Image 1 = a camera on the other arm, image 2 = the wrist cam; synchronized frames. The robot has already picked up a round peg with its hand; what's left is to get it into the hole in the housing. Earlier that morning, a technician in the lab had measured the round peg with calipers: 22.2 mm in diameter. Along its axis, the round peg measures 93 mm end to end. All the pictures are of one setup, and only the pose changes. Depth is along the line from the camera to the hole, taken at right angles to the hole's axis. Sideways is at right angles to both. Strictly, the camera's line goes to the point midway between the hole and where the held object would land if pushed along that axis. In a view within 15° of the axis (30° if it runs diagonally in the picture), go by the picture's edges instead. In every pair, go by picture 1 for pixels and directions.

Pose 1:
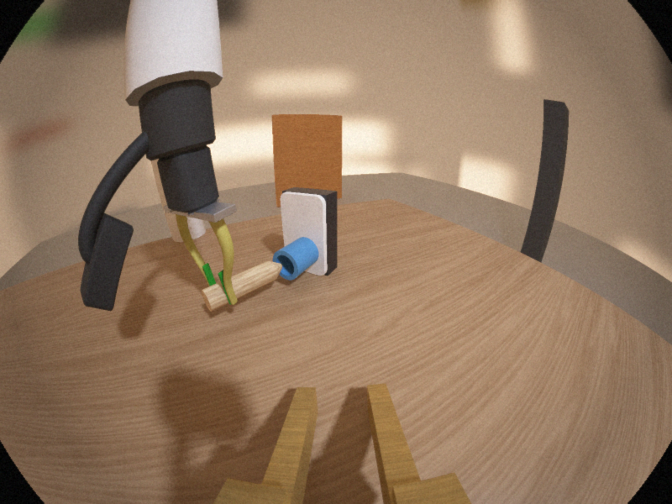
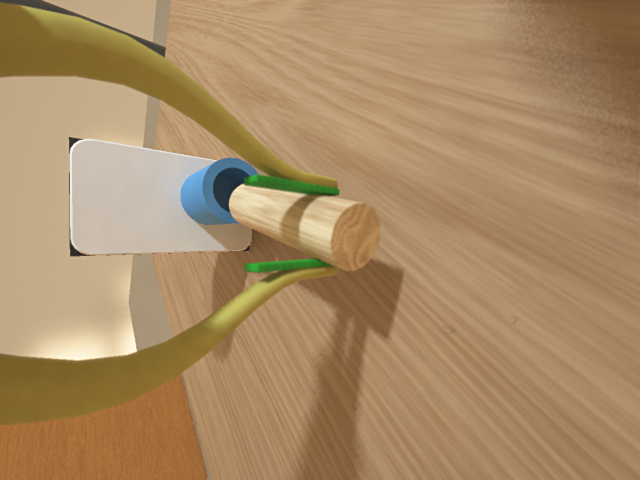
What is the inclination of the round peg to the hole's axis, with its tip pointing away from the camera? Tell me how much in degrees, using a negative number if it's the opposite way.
-8.9
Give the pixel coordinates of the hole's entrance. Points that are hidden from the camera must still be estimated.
(284, 265)

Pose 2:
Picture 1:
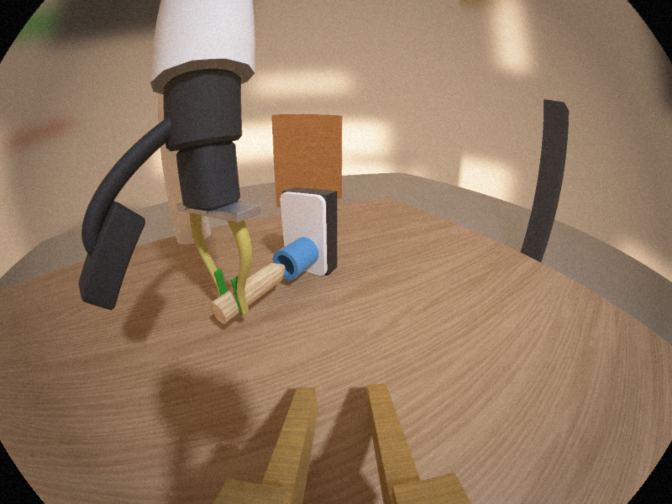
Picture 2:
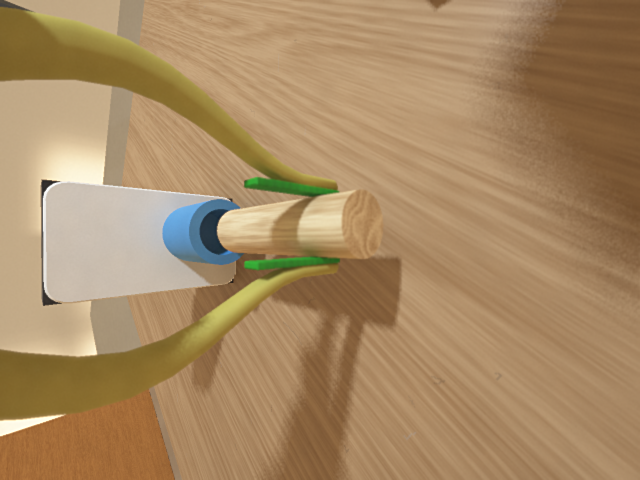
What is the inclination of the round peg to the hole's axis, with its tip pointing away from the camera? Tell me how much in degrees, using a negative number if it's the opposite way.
0.0
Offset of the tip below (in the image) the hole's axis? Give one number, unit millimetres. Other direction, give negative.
0
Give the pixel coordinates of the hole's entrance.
(284, 265)

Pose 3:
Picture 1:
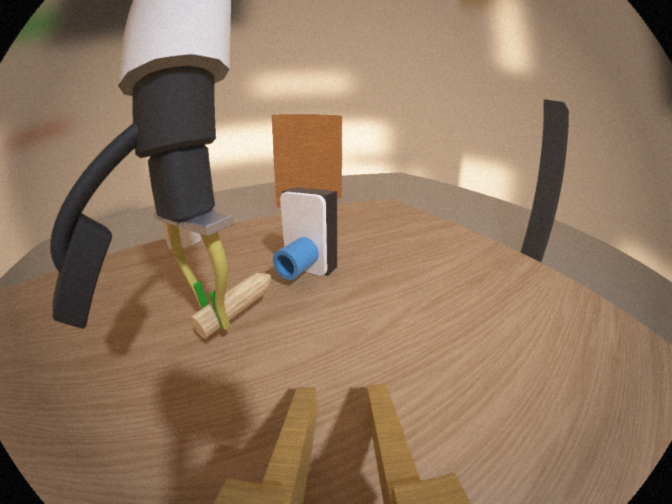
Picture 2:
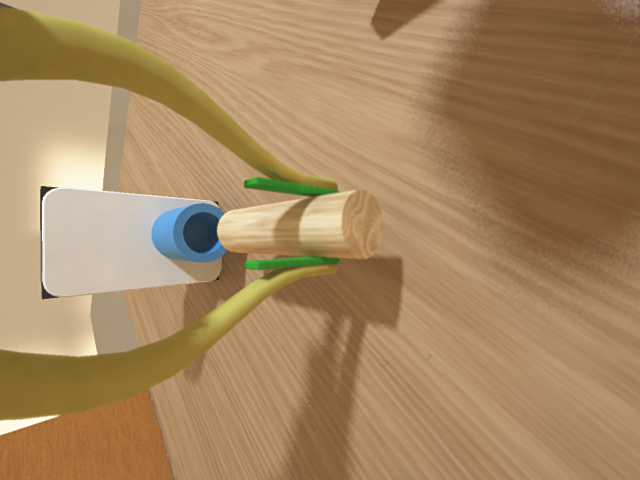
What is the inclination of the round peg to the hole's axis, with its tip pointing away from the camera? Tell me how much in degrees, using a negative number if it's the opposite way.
-0.1
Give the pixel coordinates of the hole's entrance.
(284, 265)

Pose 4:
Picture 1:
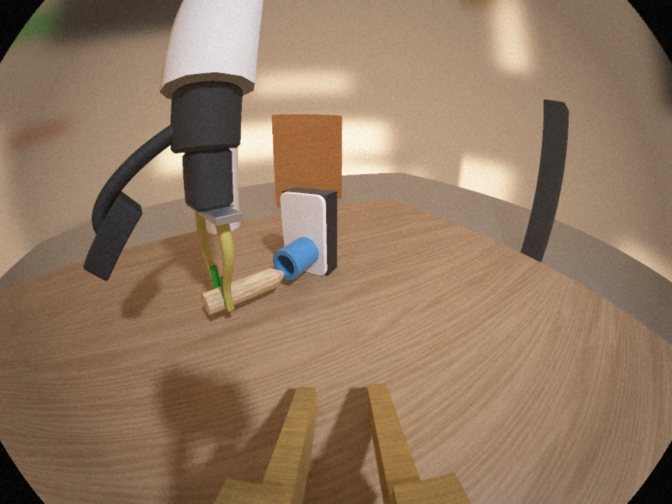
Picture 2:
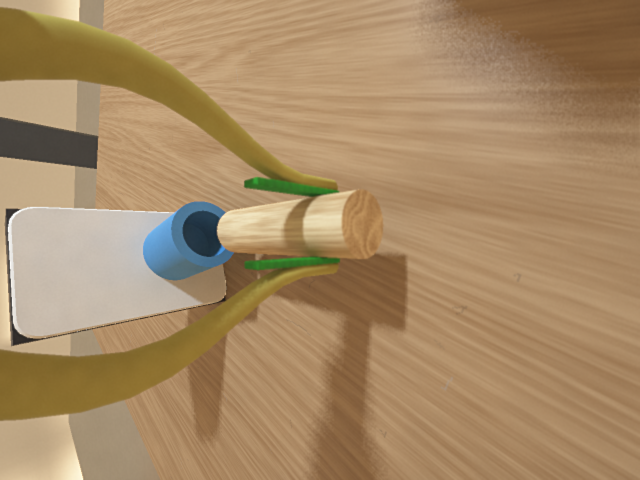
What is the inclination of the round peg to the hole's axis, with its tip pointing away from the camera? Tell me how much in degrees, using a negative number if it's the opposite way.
-8.6
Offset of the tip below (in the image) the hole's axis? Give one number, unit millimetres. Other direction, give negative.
6
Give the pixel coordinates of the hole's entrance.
(284, 265)

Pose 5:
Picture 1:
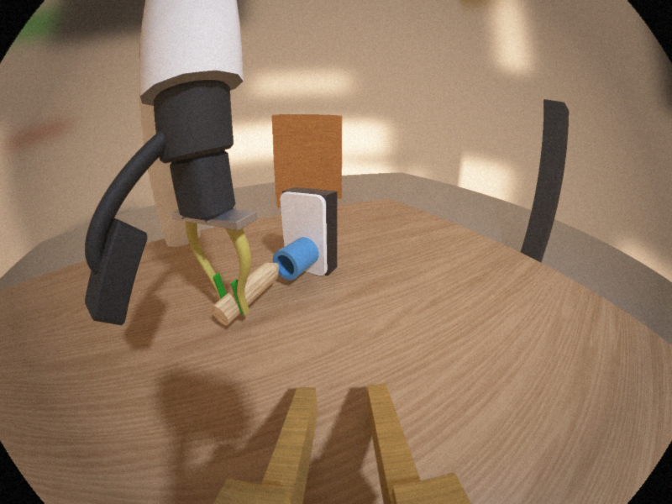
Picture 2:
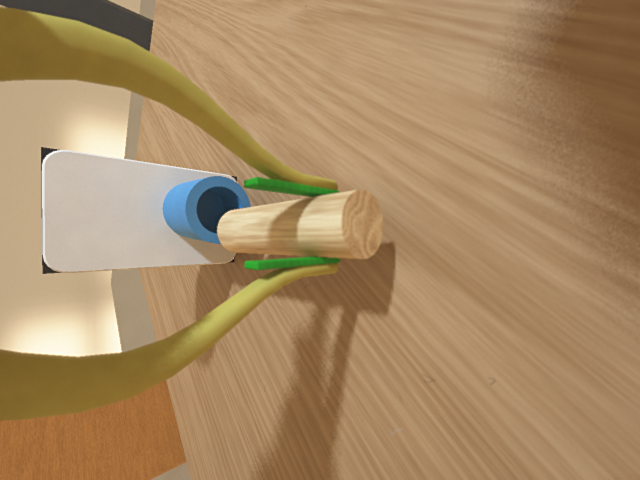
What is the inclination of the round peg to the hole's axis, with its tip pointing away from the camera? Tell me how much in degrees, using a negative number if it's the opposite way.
1.8
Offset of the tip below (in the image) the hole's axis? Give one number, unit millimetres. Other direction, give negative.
-5
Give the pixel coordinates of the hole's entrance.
(284, 265)
